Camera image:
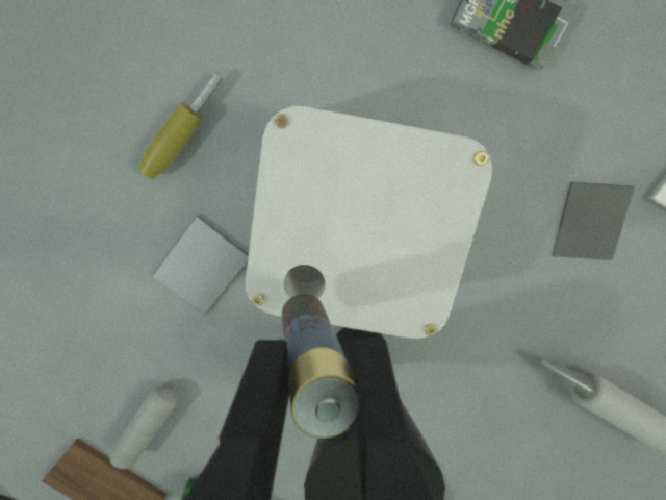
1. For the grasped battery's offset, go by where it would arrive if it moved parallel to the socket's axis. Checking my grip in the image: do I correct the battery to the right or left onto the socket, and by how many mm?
Left, 1.5 mm
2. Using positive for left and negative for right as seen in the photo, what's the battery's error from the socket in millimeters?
-1.5 mm
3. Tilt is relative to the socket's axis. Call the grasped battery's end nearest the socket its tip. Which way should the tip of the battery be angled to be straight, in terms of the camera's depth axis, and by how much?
Toward the camera, 7°
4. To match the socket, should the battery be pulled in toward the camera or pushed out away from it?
Pulled in
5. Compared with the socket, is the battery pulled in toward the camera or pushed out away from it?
Pushed out
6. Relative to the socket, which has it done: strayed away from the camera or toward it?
away
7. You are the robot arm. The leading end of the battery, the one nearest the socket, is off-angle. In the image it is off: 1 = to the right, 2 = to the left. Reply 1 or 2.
2
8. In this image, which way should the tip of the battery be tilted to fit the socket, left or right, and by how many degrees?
Right, 9 degrees
